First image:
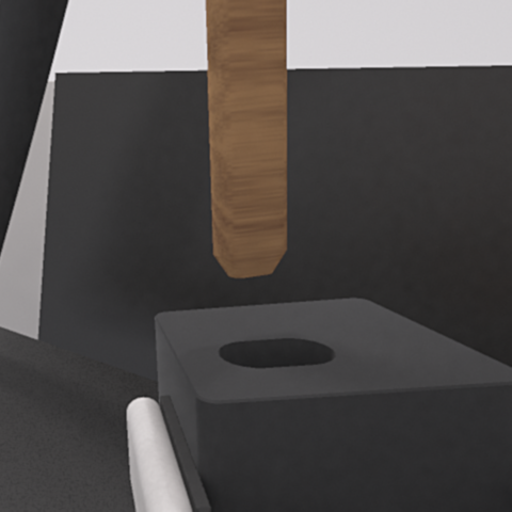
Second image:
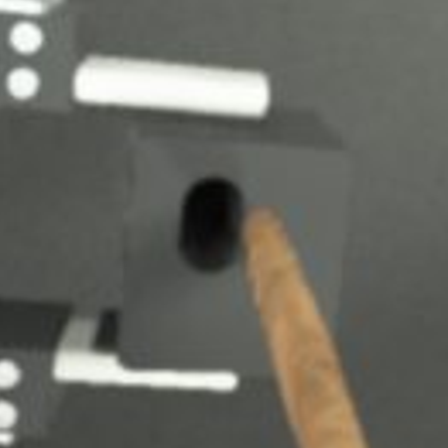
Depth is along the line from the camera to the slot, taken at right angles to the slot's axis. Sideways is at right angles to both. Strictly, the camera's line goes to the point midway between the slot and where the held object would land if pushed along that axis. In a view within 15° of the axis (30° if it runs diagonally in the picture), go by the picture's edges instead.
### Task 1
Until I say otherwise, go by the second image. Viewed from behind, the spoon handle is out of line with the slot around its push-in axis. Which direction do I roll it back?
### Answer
Clockwise

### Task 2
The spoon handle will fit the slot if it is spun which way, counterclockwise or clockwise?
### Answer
clockwise

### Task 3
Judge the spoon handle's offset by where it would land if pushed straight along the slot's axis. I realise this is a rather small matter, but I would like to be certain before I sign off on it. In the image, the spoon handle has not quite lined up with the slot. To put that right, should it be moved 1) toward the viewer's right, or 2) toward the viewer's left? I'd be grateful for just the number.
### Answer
2

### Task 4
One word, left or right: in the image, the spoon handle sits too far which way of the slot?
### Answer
right

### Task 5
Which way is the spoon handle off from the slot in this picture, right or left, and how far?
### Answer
Right, 8 mm
